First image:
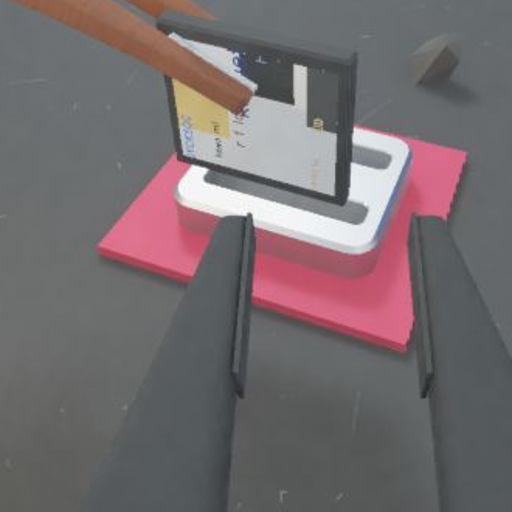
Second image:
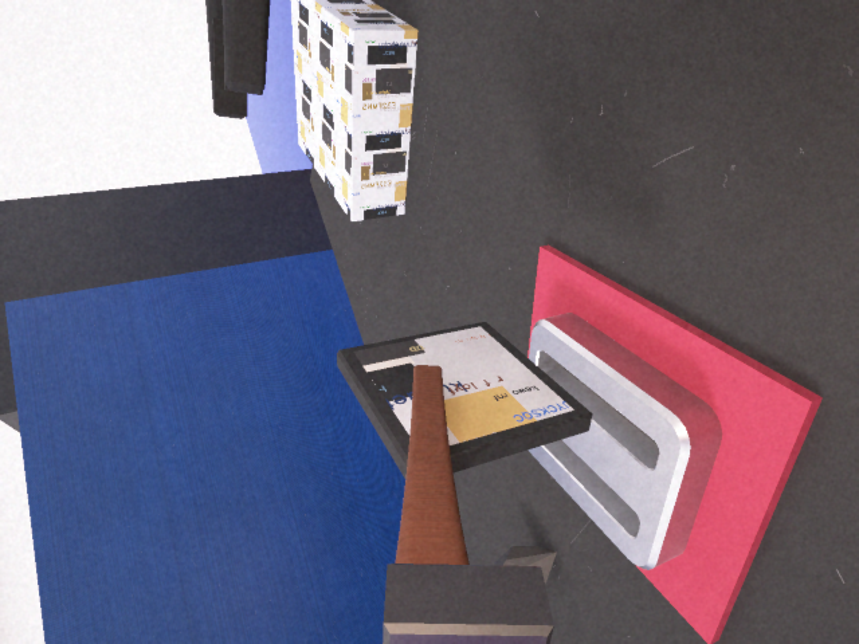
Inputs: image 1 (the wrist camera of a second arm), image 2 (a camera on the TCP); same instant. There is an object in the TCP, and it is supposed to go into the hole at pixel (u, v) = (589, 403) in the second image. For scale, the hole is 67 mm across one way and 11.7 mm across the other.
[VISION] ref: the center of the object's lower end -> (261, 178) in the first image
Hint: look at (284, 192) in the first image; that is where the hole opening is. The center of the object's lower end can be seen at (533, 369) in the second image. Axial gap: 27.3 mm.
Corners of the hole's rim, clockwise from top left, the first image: (214, 162), (370, 205), (361, 225), (201, 180)
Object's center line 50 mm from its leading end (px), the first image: (255, 59)
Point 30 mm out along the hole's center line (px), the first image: (283, 133)
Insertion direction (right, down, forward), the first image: [-0.03, 0.80, 0.60]
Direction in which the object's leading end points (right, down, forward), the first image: [-0.02, 0.78, 0.63]
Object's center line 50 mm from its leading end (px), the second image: (396, 402)
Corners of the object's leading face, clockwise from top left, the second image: (488, 323), (592, 413), (589, 427), (487, 335)
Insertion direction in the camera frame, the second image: [0.90, -0.21, 0.38]
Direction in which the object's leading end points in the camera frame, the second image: [0.90, -0.17, 0.40]
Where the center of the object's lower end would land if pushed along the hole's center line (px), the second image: (596, 351)
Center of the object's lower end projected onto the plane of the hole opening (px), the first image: (263, 233)
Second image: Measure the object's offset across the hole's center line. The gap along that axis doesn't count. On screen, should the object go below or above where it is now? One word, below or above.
below
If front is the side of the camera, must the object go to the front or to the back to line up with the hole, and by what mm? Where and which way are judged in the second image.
To the back, 14.6 mm.
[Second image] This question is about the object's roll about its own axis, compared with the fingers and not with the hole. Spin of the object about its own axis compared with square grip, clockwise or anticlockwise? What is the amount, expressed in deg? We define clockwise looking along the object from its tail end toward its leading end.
0.0°
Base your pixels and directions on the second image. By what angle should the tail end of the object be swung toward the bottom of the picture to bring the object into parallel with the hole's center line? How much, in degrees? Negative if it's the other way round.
+1.9
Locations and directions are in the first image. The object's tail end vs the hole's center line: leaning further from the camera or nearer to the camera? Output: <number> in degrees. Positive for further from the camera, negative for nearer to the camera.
-2.2
